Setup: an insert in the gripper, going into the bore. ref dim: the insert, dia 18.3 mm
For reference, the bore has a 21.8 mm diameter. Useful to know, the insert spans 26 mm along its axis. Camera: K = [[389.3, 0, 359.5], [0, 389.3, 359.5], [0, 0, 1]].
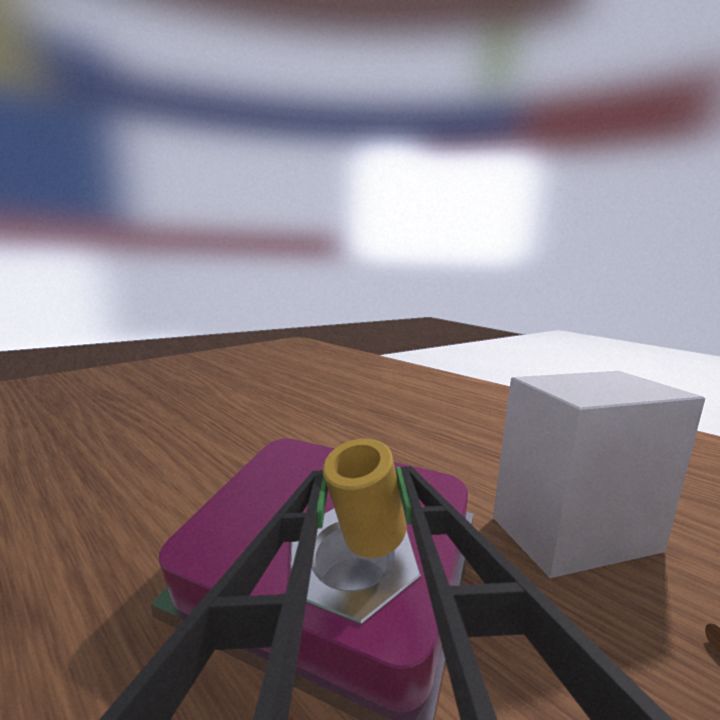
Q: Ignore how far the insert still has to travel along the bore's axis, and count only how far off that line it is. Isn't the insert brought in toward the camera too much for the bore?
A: No
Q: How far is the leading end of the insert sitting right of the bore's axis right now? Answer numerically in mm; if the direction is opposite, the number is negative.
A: 6.9
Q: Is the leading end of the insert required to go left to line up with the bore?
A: yes
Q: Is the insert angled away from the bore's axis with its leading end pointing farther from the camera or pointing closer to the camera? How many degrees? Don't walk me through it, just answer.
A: farther, 4.0°
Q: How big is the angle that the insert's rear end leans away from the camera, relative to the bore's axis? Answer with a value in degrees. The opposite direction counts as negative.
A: -4.0
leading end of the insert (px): (374, 528)
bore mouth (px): (351, 551)
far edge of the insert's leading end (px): (372, 503)
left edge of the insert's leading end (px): (343, 533)
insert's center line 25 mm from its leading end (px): (357, 463)
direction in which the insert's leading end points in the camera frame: [0.19, 0.87, 0.46]
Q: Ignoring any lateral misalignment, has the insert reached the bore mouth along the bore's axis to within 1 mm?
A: no
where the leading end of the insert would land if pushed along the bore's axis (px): (375, 548)
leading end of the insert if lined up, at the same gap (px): (350, 532)
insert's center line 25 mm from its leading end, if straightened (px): (372, 457)
